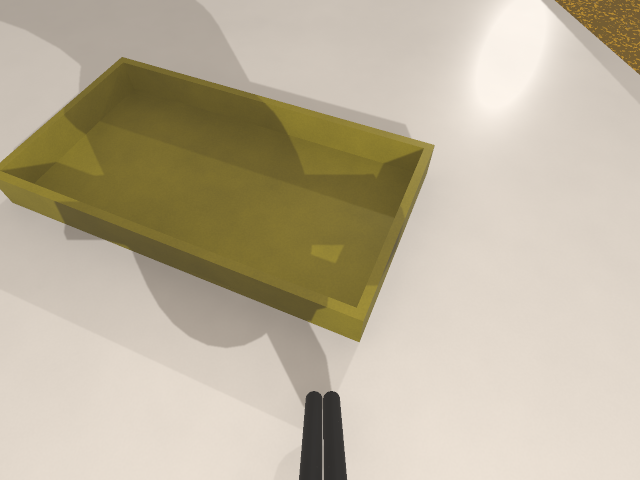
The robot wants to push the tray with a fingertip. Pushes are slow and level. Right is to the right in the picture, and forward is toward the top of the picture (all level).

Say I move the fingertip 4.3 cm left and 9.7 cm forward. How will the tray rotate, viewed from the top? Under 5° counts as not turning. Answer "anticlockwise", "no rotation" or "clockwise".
anticlockwise
